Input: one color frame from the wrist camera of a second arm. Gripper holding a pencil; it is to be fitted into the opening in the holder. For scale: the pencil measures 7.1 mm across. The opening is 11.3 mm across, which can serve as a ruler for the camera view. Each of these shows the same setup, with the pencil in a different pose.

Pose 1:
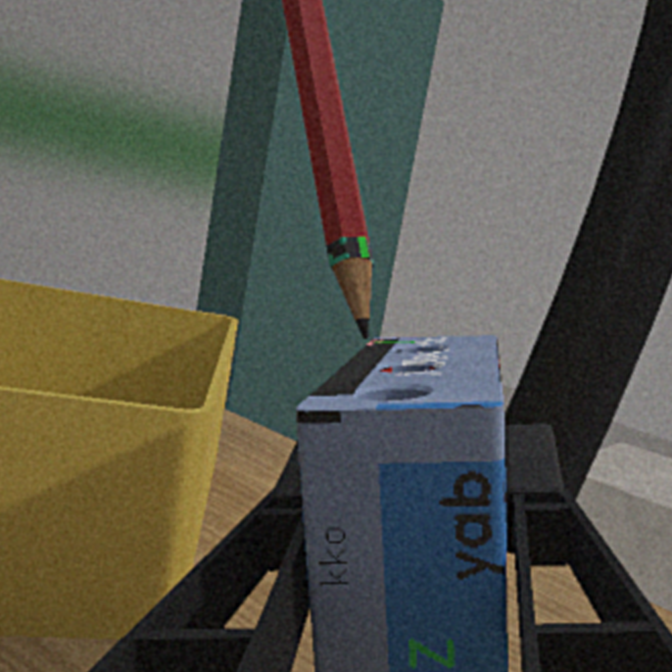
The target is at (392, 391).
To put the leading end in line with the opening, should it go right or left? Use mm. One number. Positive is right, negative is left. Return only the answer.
3.7

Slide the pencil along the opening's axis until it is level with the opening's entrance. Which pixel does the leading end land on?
(368, 394)

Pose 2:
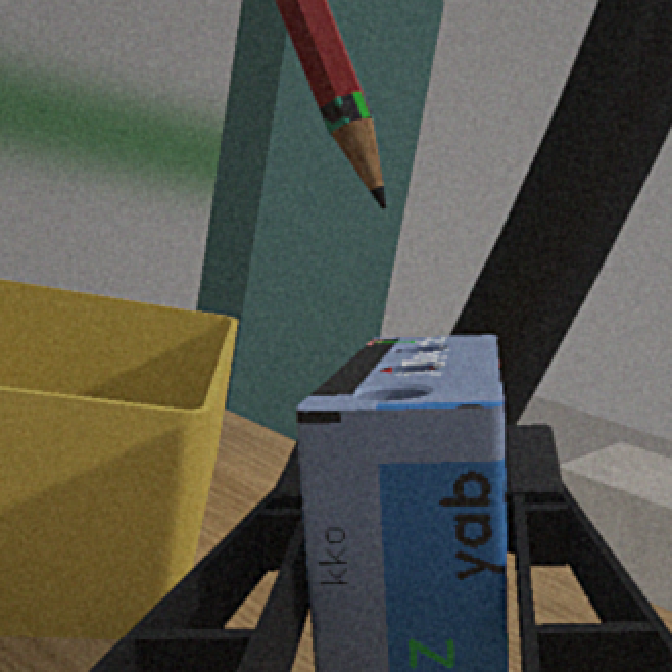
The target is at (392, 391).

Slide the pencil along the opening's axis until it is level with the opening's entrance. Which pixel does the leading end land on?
(393, 399)

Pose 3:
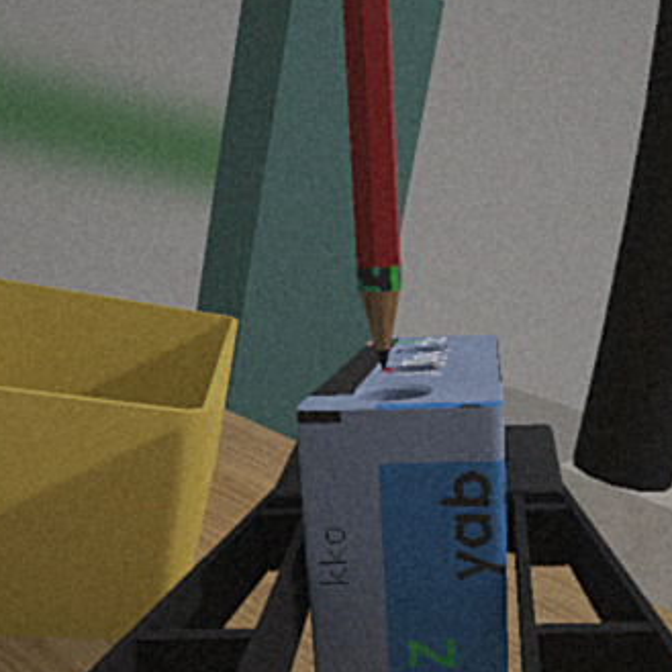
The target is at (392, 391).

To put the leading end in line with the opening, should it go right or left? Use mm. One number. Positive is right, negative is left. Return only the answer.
1.2

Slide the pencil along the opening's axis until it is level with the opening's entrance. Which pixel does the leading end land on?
(385, 393)

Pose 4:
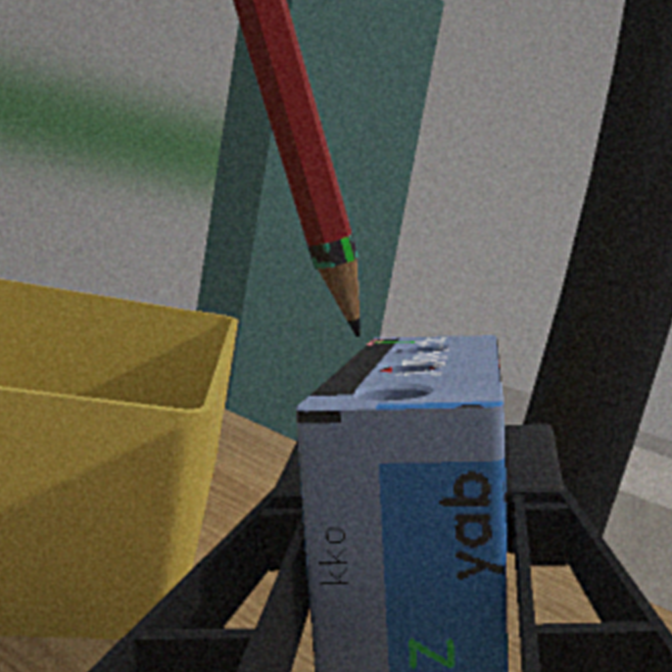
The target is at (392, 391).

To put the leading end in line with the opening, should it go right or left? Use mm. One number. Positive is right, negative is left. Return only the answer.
4.9

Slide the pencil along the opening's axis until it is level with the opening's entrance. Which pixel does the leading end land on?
(361, 390)

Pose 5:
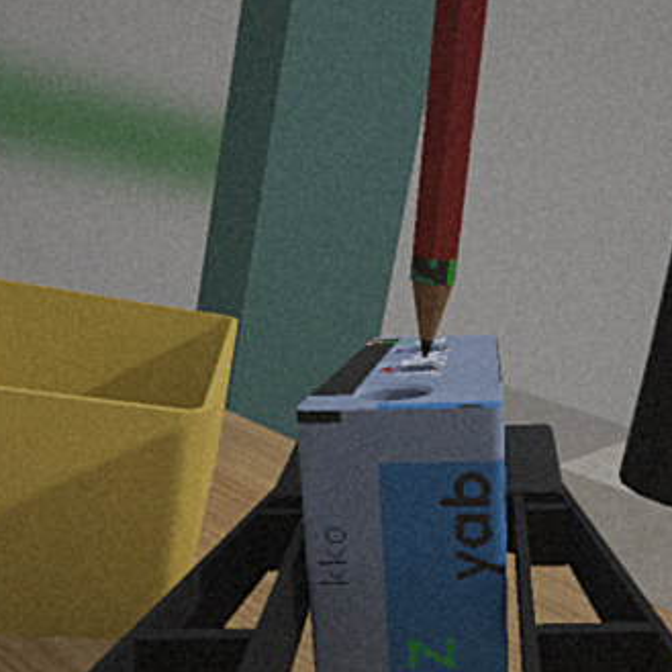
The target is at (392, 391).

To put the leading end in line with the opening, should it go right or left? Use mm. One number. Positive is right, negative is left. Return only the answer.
-5.0

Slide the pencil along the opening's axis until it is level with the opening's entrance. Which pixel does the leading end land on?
(426, 399)

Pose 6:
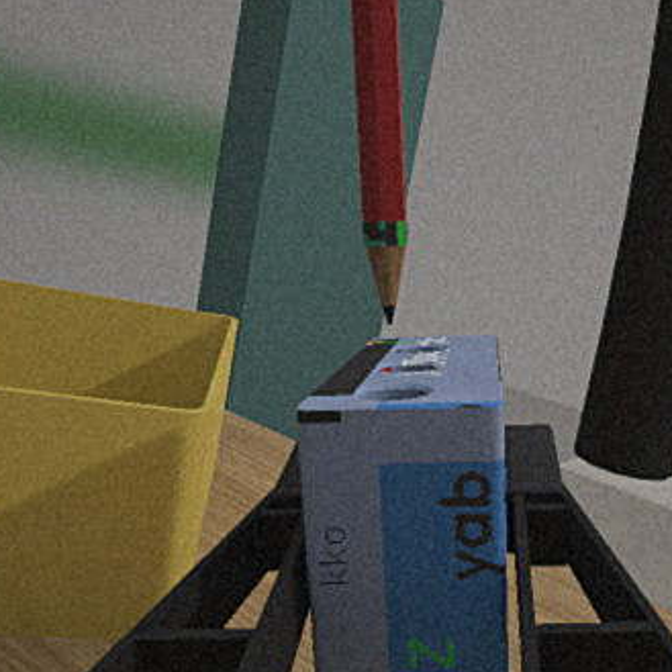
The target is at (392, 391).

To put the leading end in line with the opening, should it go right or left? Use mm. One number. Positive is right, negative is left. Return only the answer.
0.0

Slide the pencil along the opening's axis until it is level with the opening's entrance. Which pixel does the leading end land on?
(392, 391)

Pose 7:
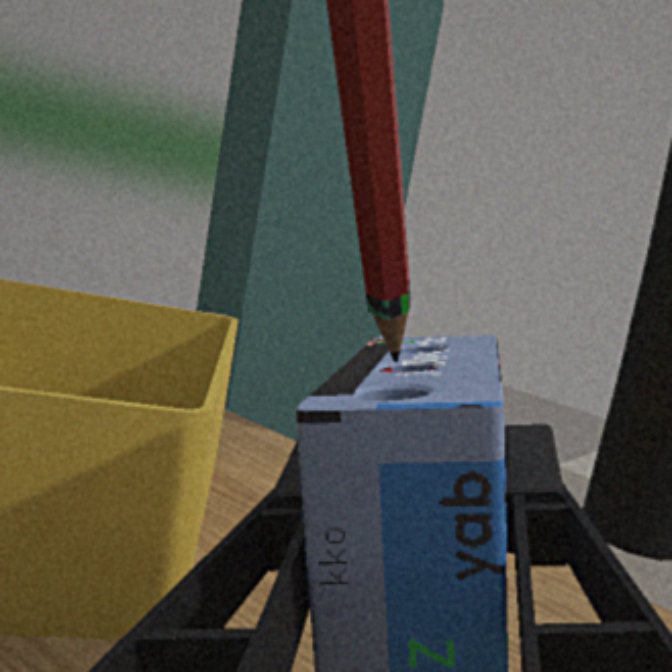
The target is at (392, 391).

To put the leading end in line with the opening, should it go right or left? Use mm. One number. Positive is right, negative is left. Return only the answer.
-0.7

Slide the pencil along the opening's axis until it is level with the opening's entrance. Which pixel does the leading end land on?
(397, 385)
